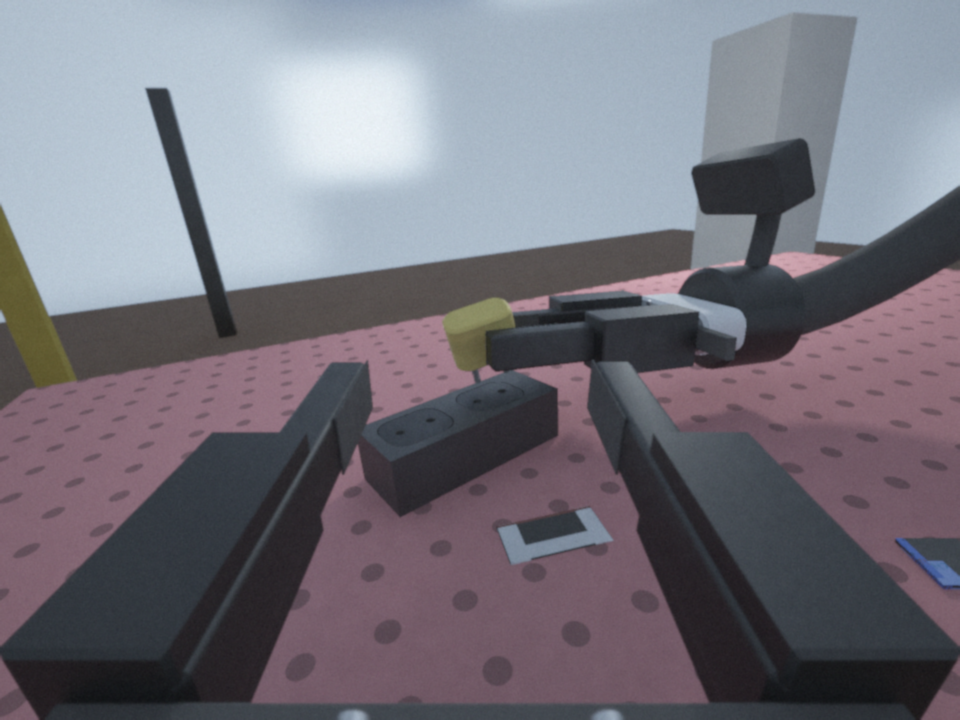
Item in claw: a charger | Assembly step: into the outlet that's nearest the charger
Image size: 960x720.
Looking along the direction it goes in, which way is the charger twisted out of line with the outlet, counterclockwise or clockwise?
It's twisted 23° clockwise out of line.
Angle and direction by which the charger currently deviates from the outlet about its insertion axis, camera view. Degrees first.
23° clockwise
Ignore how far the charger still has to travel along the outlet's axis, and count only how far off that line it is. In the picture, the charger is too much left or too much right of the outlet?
Too much right
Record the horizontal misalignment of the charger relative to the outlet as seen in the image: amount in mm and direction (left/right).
2.3 mm right
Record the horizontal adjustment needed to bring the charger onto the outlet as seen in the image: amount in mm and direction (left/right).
2.3 mm left
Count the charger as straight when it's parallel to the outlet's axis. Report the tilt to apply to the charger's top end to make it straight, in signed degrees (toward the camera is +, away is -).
-15°
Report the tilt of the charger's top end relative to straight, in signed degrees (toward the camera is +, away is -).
+15°
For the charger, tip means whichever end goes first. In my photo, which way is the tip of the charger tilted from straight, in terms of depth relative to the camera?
Away from the camera
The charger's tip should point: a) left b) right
a
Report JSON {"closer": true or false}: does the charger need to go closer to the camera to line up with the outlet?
{"closer": true}
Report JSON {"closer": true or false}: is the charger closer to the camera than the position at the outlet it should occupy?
{"closer": false}
